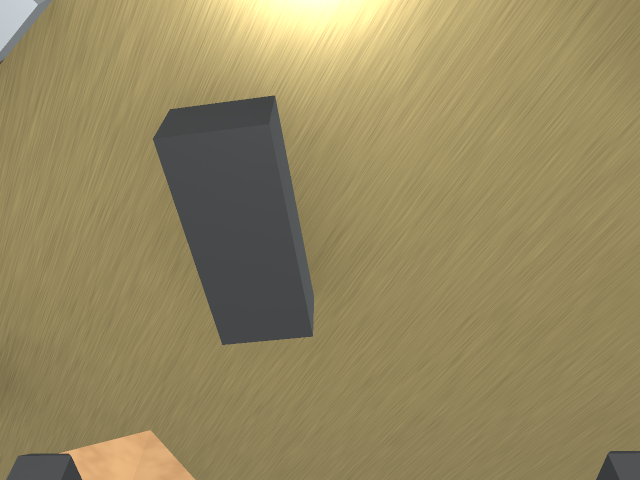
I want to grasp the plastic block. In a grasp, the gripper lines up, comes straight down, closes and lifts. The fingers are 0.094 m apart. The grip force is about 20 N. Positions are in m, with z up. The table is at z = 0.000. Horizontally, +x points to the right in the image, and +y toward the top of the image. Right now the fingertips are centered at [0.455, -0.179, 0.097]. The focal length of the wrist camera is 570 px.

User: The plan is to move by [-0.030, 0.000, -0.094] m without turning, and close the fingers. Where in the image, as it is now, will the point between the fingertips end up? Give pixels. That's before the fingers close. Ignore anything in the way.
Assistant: [239, 209]

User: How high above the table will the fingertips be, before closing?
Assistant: 0.002 m

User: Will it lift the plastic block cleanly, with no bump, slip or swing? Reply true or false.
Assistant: true
